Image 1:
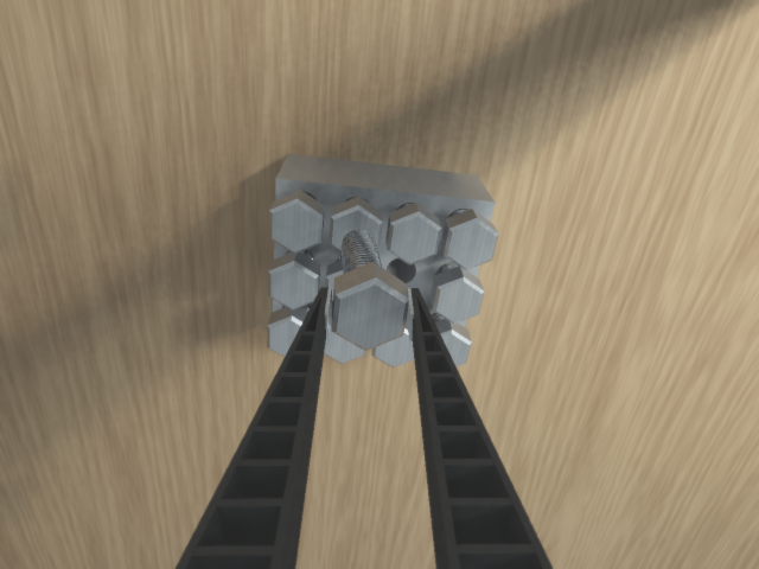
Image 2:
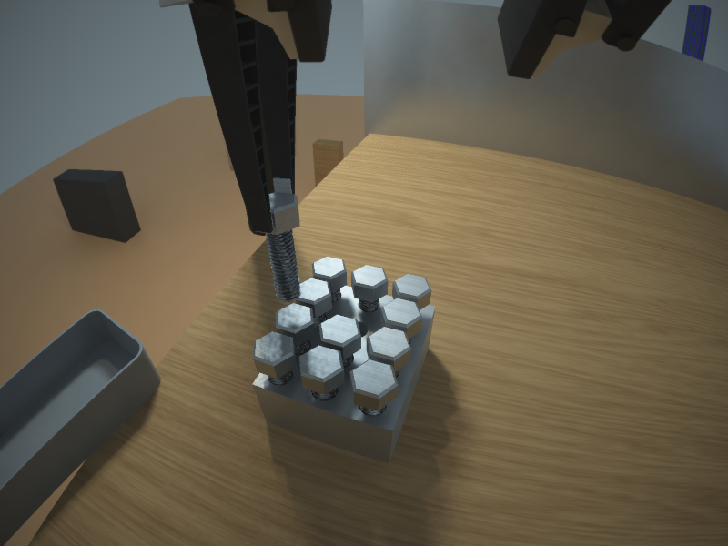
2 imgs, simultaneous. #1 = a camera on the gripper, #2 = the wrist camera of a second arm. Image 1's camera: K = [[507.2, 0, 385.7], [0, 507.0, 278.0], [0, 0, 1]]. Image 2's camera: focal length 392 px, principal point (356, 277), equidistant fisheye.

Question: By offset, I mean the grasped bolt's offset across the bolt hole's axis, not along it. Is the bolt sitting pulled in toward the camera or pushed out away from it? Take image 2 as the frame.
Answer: Pulled in toward the camera, 7.9 mm.
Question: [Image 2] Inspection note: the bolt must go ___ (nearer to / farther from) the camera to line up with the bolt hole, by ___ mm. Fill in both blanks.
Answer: Farther from, 7.9 mm
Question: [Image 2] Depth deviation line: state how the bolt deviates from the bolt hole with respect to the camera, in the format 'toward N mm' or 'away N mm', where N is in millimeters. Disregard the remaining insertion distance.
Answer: toward 7.9 mm
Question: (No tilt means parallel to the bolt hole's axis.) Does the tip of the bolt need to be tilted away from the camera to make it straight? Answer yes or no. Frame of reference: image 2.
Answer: yes
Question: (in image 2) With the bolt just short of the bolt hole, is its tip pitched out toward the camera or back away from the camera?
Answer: Out toward the camera
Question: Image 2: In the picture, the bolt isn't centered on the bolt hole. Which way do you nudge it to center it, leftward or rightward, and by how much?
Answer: Rightward, 43.2 mm
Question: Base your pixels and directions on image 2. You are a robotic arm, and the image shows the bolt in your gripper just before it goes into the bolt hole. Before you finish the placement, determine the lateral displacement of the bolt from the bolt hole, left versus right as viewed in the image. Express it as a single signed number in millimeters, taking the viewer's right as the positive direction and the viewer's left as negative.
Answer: -43.2 mm
